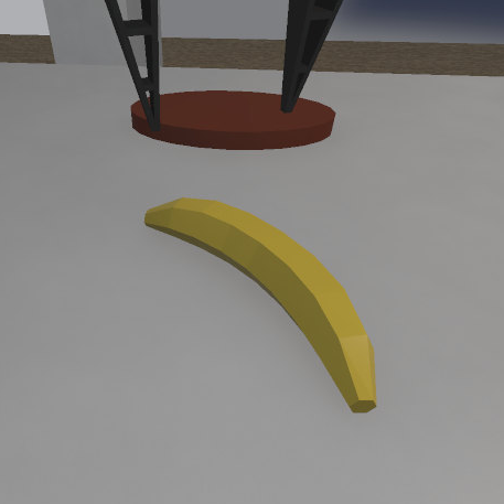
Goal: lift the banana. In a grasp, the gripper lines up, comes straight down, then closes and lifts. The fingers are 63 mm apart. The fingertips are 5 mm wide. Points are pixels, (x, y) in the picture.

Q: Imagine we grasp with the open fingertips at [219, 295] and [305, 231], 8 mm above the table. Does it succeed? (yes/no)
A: yes
